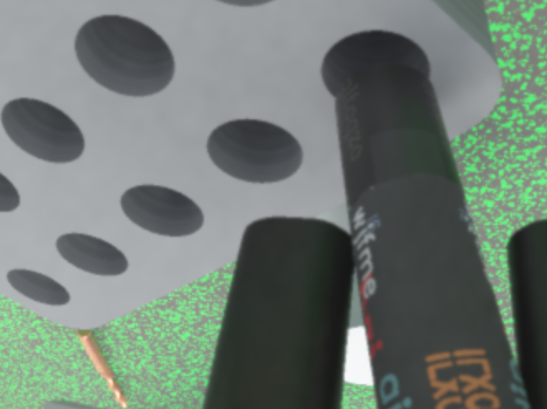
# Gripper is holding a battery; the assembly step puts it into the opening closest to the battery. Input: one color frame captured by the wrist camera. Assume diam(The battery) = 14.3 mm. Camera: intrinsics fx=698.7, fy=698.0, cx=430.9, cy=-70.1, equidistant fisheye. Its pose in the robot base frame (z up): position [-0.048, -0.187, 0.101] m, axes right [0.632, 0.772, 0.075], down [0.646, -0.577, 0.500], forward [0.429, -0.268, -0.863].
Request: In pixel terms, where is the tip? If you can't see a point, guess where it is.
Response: [385, 100]

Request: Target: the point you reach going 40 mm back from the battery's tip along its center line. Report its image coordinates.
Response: [439, 355]

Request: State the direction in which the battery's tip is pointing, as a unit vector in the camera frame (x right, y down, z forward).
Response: [-0.18, -0.47, 0.86]

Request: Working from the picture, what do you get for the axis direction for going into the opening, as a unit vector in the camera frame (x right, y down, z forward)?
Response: [-0.07, -0.50, 0.86]

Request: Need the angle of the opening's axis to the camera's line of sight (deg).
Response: 42°

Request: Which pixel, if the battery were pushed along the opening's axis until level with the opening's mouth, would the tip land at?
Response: [384, 96]

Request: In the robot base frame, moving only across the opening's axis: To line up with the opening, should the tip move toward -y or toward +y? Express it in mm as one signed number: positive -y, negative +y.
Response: -2.1

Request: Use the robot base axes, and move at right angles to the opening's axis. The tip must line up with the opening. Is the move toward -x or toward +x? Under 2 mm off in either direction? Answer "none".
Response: -x

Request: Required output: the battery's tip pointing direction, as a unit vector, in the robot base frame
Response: [-0.05, -0.10, -0.99]

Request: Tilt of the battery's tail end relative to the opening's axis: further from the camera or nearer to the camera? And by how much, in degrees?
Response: nearer, 1°

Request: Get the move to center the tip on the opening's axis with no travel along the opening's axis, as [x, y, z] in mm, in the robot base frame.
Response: [-4.2, 2.1, 0.0]

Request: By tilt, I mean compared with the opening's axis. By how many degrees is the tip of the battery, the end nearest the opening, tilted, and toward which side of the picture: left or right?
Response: 6° to the left

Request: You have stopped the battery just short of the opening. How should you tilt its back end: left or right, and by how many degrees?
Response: Left, 6°

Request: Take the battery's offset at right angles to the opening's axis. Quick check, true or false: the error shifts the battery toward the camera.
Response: False

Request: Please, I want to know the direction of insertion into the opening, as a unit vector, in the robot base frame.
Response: [0.00, 0.00, -1.00]
